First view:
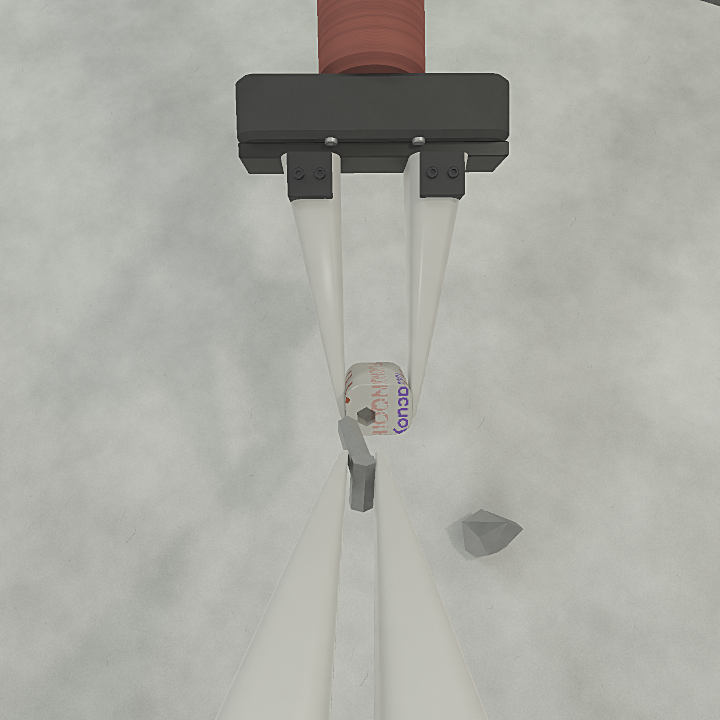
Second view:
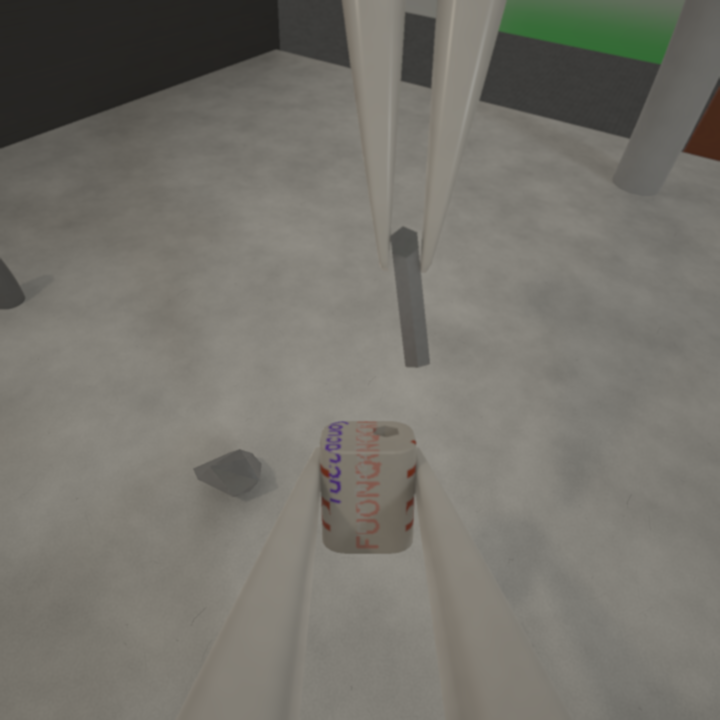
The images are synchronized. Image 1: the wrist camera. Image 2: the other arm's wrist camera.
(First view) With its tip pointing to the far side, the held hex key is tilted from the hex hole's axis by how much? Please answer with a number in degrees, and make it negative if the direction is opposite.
-2

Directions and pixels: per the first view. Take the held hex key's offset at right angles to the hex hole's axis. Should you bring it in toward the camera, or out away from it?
Out away from it

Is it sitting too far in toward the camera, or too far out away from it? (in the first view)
Too far in toward the camera

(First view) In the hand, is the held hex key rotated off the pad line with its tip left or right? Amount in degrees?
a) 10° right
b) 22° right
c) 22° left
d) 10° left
d

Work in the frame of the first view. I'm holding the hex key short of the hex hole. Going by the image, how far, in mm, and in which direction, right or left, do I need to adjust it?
7 mm, right

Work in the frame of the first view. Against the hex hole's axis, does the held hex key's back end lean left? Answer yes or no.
No
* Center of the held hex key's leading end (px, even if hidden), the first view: (347, 425)
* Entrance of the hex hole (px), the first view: (366, 416)
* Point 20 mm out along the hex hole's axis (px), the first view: (369, 438)
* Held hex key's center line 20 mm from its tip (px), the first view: (356, 451)
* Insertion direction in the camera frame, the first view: [-0.04, -0.27, 0.96]
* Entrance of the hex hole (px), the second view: (385, 431)
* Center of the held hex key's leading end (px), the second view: (417, 364)
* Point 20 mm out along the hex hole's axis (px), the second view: (386, 365)
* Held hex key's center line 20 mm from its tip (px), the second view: (409, 290)
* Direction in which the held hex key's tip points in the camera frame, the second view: [0.13, 0.96, 0.24]
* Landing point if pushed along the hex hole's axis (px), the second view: (415, 440)
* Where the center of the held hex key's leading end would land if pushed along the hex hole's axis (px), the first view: (346, 403)

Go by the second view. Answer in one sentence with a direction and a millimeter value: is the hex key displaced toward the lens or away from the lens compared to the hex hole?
It is displaced 5 mm toward the lens.
